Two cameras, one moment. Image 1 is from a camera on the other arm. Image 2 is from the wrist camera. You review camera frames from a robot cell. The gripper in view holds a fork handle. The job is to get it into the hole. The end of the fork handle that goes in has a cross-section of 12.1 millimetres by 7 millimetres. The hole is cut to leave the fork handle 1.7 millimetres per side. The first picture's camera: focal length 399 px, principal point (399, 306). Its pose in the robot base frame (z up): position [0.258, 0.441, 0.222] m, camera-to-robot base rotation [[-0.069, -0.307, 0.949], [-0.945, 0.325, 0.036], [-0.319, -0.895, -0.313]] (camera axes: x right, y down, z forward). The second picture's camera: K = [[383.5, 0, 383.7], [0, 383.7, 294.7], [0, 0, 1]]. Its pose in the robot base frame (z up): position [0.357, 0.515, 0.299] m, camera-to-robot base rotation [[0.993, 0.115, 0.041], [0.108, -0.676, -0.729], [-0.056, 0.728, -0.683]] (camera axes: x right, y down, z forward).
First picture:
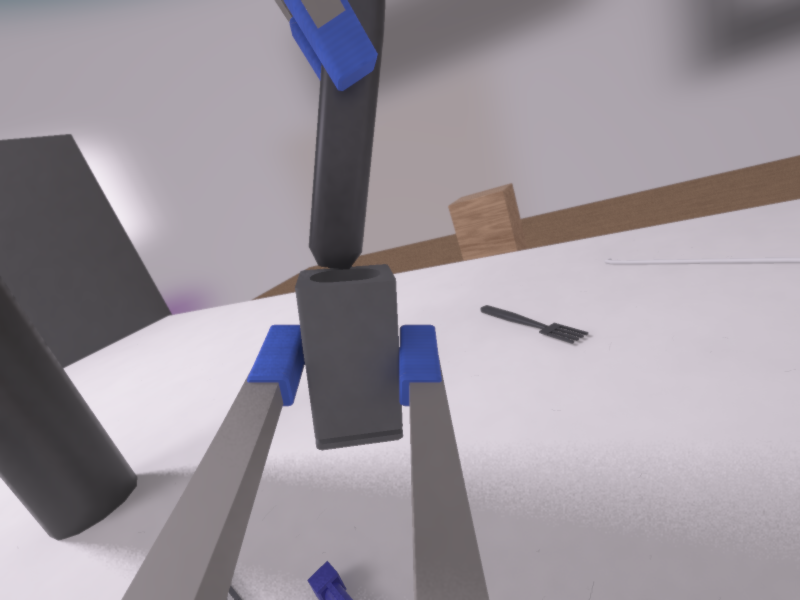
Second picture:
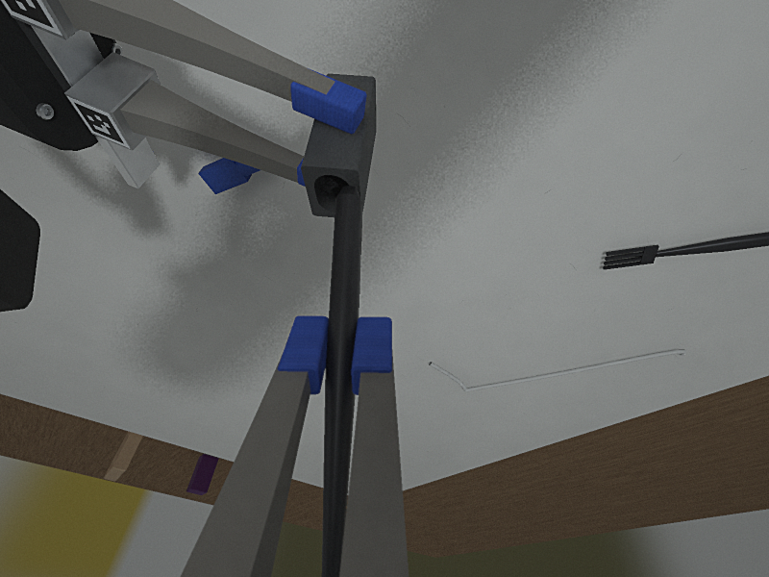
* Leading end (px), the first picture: (334, 267)
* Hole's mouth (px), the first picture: (345, 275)
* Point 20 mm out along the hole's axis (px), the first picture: (336, 179)
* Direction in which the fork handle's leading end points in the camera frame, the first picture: [-0.12, 0.97, 0.22]
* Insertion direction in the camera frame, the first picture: [0.04, 0.94, 0.33]
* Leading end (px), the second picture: (350, 192)
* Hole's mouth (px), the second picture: (333, 195)
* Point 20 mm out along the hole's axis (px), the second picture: (321, 253)
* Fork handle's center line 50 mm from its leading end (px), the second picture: (341, 376)
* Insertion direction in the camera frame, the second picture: [0.10, -0.89, 0.45]
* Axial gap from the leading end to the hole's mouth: 0.8 mm
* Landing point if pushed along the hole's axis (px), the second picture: (350, 190)
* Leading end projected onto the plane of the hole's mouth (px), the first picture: (334, 270)
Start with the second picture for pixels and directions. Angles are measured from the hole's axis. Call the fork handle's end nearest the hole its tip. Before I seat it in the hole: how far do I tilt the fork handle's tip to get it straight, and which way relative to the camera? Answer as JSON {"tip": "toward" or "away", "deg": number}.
{"tip": "away", "deg": 9}
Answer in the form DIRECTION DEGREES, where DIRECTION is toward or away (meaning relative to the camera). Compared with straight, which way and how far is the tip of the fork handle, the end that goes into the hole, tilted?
toward 9
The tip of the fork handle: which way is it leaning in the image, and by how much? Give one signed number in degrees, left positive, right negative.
7°
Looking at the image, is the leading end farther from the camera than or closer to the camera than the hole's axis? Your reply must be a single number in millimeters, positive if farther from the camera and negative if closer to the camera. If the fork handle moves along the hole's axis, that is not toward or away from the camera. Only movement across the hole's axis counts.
-3.4
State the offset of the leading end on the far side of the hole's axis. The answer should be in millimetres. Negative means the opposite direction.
-3.4
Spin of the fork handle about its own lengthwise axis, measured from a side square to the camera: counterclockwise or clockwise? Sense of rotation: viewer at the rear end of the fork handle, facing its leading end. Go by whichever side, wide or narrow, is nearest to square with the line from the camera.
Counterclockwise
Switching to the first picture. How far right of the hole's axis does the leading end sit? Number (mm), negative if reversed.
-2.3
